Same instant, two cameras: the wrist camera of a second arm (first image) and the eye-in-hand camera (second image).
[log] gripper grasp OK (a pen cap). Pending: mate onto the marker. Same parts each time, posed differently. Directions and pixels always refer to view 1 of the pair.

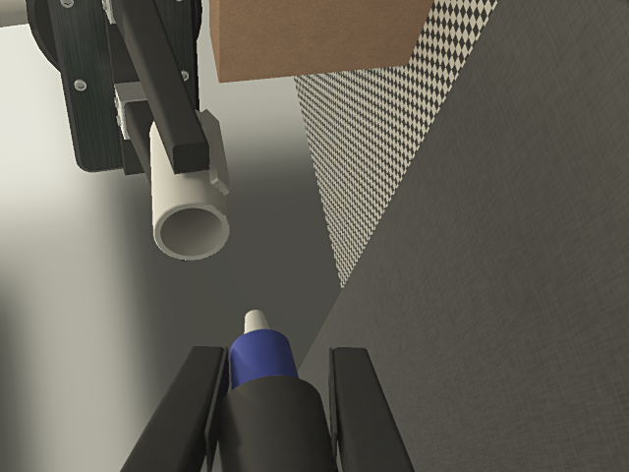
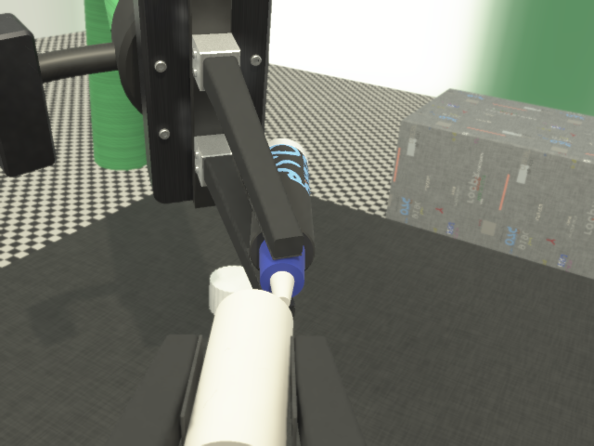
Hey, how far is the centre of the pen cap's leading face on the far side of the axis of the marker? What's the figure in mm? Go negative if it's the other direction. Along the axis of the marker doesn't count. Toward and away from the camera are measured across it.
-8.2
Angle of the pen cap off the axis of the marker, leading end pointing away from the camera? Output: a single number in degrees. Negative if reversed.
3
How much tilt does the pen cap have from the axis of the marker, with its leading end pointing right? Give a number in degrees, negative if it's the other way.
1
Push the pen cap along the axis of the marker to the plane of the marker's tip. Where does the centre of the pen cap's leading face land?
(196, 298)

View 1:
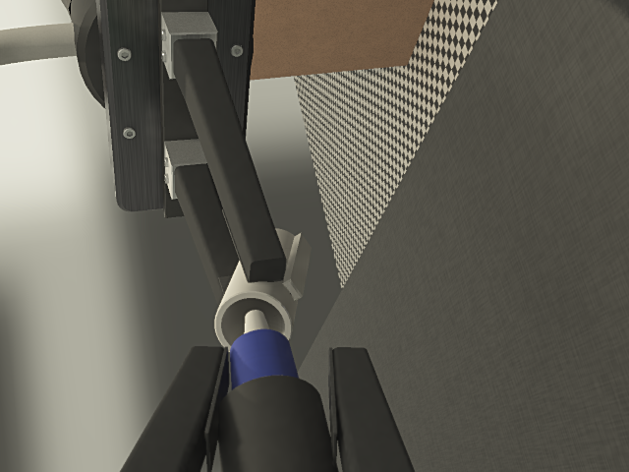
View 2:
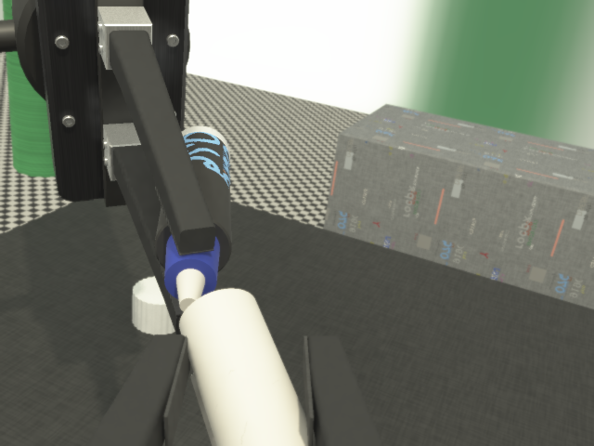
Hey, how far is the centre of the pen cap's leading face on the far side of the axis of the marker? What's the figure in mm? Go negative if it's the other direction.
7.3
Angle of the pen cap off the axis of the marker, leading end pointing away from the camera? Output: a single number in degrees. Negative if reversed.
-19
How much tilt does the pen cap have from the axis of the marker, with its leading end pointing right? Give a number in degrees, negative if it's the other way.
-12
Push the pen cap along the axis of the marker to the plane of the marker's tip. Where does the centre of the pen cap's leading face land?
(254, 338)

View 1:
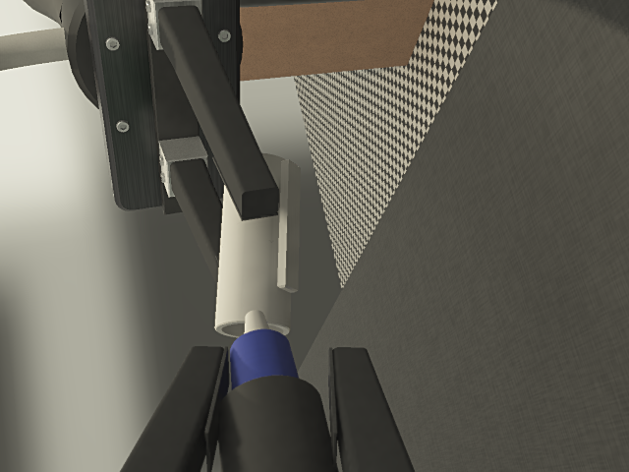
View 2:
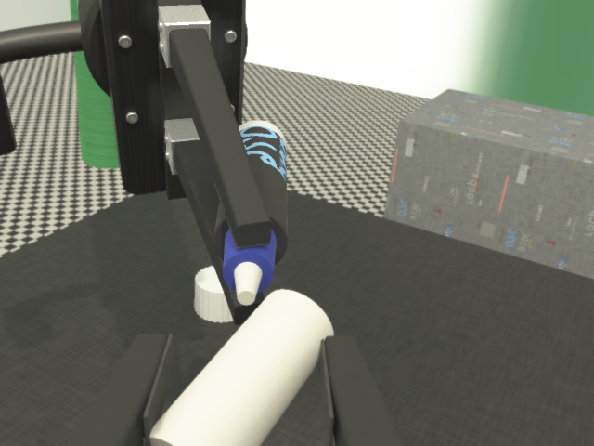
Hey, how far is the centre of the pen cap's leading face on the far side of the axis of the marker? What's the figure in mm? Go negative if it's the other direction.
13.5
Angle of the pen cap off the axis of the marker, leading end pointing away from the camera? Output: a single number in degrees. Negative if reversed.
30
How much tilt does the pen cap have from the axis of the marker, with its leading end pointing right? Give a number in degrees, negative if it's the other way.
-11
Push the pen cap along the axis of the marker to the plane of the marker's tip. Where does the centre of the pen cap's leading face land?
(256, 355)
